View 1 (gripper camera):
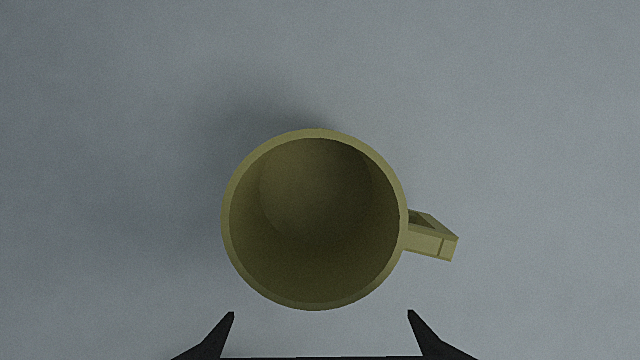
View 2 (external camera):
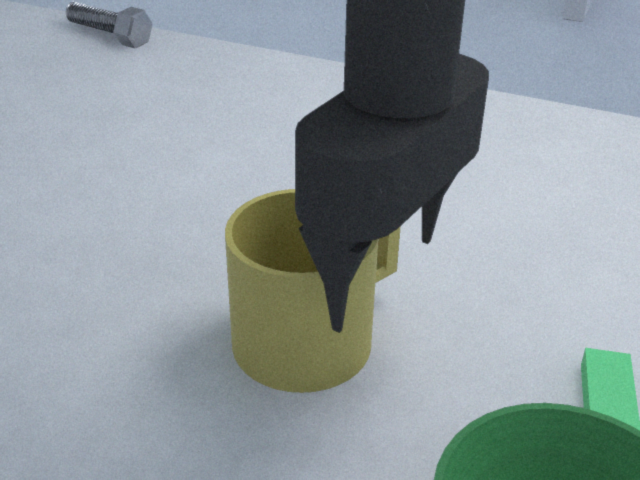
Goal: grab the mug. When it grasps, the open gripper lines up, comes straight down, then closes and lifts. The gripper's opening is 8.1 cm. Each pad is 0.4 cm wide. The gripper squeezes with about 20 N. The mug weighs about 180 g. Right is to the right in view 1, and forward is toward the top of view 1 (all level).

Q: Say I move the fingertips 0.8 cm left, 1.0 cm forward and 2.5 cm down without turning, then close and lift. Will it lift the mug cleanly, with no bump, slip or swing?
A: No.

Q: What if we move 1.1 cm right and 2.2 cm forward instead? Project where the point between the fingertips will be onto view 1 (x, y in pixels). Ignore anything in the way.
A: [343, 268]

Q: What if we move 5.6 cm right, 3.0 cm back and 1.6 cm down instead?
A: [426, 349]

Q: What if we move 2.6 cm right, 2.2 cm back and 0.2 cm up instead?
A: [375, 358]

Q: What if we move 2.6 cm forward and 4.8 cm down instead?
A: [320, 229]
